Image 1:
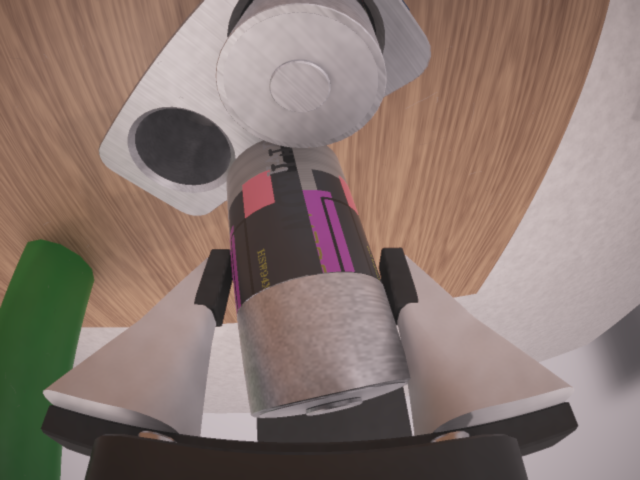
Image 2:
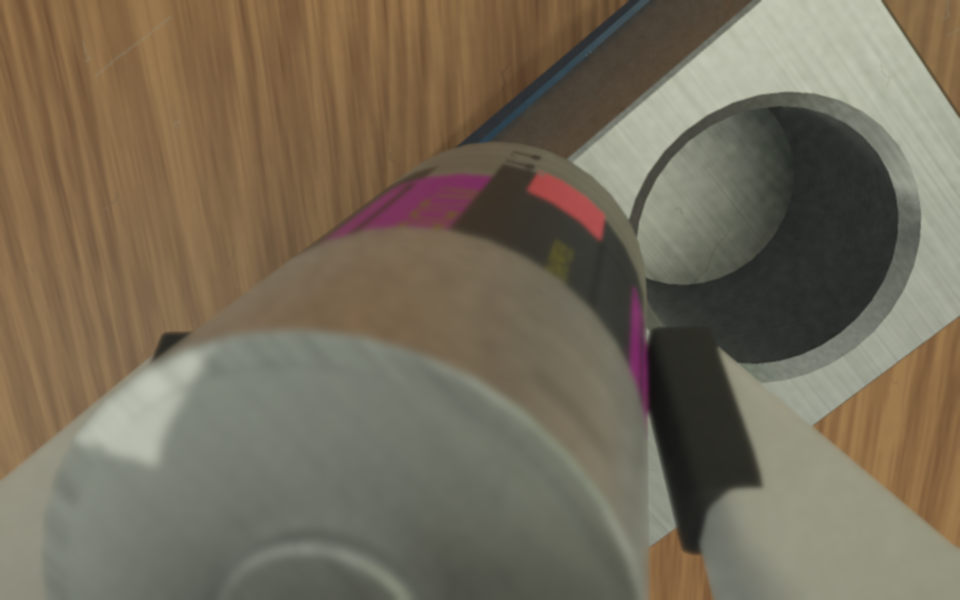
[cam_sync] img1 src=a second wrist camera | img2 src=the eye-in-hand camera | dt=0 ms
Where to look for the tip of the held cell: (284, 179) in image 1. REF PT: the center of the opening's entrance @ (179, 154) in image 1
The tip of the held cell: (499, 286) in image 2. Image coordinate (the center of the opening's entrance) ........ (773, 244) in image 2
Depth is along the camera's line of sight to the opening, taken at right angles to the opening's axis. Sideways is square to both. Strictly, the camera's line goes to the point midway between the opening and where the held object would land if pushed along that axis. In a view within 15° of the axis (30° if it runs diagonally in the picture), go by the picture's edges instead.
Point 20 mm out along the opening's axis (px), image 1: (161, 200)
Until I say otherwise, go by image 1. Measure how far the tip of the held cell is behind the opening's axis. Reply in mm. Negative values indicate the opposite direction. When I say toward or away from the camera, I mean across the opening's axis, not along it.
-14.7
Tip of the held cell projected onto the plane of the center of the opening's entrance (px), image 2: (491, 255)
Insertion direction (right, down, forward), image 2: [-0.06, -0.32, 0.95]
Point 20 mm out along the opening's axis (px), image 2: (839, 292)
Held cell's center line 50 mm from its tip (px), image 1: (321, 353)
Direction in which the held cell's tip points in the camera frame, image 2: [0.17, -0.31, 0.93]
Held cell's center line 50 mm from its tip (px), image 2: (383, 518)
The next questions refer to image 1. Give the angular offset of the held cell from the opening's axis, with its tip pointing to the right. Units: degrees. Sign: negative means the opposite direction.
-12.0
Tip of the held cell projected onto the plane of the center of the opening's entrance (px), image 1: (287, 149)
